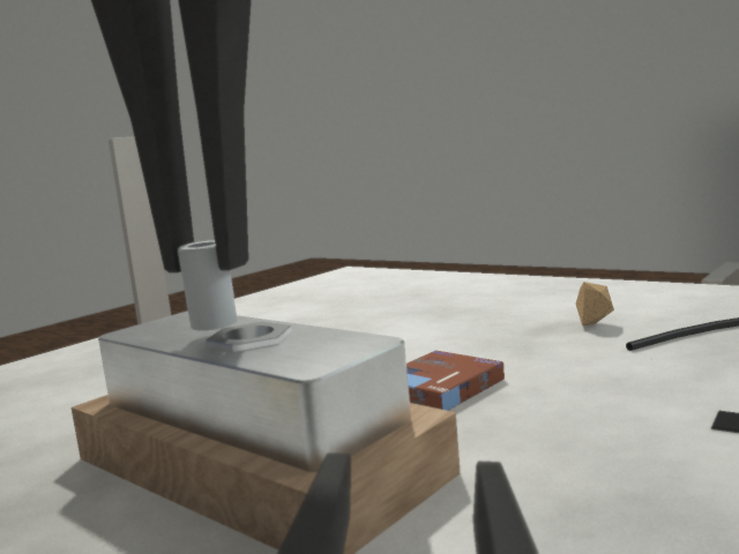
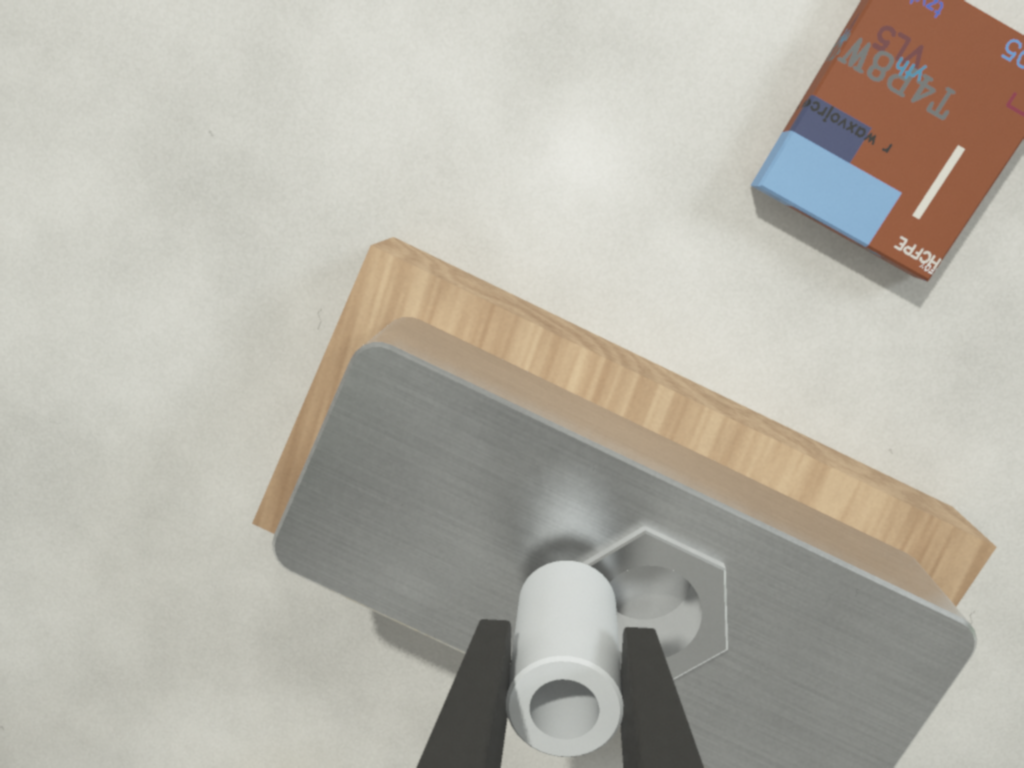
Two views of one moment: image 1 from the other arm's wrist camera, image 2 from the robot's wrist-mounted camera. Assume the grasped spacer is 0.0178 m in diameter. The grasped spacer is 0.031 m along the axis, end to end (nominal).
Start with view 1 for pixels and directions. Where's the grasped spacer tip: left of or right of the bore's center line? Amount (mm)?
12.2 mm left
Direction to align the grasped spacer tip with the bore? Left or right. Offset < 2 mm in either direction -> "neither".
right
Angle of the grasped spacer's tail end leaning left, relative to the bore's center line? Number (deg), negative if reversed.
1
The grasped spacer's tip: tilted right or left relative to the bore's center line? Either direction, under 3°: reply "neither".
neither
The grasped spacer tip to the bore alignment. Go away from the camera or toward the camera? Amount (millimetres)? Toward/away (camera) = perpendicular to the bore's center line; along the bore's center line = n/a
9.7 mm toward
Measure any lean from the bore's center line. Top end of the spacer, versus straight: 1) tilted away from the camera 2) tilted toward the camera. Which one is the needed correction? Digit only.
1
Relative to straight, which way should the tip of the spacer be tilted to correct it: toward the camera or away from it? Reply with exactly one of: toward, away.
toward
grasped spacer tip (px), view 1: (214, 323)
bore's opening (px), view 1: (248, 332)
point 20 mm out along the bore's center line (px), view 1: (241, 280)
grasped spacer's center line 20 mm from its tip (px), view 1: (206, 273)
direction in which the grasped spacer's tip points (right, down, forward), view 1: [0.10, 0.97, 0.22]
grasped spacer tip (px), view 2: (567, 604)
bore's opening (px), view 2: (649, 613)
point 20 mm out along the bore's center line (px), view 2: (658, 671)
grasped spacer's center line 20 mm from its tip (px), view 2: (565, 667)
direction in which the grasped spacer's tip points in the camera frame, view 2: [0.08, -0.28, 0.96]
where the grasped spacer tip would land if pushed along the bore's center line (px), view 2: (567, 596)
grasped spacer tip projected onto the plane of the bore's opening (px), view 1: (215, 331)
